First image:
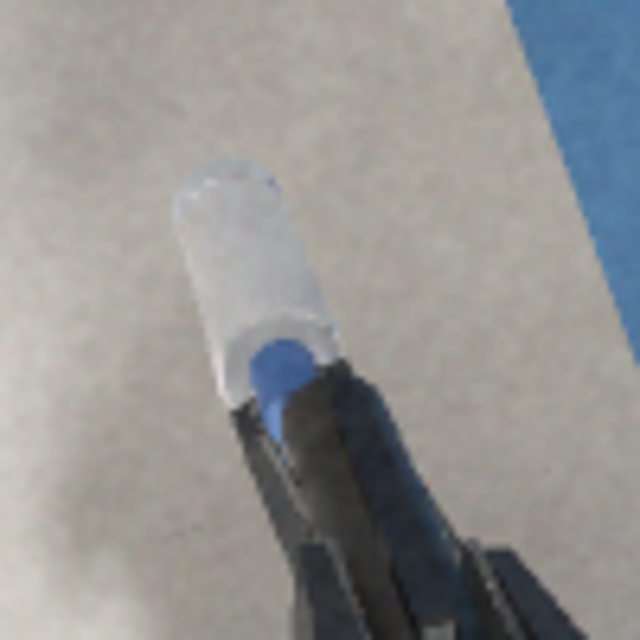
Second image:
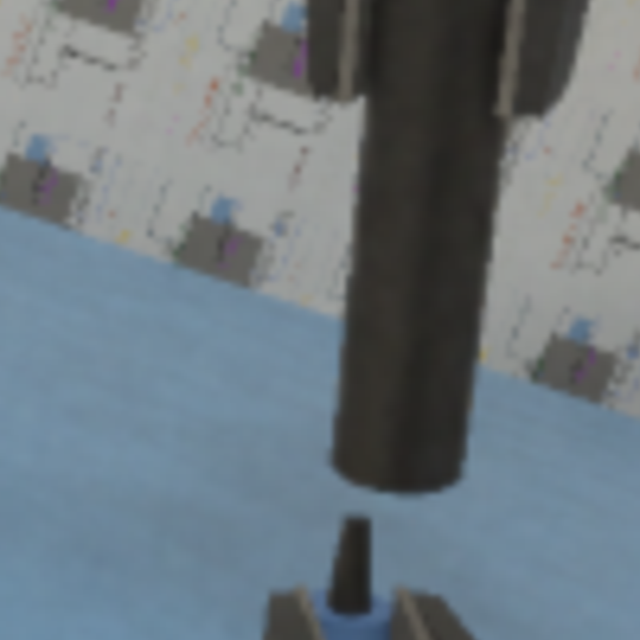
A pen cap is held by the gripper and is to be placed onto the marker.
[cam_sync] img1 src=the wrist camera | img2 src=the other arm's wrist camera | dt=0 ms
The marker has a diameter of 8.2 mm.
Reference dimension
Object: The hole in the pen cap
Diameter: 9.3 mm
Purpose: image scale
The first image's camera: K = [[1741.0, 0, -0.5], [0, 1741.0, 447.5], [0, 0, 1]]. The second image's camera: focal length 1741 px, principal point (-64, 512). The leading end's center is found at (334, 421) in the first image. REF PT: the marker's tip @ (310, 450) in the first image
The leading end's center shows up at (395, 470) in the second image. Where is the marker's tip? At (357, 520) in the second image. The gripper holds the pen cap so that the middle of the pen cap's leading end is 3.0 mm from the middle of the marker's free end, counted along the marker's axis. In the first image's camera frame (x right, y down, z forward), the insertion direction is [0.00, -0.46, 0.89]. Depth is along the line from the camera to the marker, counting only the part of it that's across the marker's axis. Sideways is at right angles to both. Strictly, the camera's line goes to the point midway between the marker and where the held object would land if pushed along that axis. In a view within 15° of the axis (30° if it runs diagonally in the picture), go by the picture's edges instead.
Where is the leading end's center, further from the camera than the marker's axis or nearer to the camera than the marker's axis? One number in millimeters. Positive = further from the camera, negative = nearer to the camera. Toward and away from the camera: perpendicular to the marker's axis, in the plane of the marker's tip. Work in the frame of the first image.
-4.1

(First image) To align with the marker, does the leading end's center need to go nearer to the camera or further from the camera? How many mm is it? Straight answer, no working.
Further, 4.1 mm

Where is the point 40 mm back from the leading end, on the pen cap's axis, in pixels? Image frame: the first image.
(414, 633)

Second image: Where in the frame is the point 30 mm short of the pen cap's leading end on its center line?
(434, 121)

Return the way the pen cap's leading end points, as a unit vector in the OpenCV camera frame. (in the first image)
[0.00, -0.46, 0.89]

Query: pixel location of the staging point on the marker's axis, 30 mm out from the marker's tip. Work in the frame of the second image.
(393, 170)

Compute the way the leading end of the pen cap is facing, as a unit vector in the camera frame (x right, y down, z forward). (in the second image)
[0.01, 0.91, 0.41]

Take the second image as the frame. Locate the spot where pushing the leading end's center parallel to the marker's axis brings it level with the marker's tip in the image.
(392, 502)

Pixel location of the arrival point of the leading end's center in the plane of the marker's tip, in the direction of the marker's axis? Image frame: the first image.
(329, 408)

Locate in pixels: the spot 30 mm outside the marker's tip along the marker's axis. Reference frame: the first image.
(361, 601)

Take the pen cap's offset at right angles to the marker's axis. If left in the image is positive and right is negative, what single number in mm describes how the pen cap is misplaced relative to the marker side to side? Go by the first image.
-3.4 mm

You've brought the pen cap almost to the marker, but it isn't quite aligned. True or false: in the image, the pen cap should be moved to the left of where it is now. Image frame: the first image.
True

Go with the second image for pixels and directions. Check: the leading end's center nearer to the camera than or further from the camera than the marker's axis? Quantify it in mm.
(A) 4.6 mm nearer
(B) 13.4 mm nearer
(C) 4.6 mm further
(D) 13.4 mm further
C
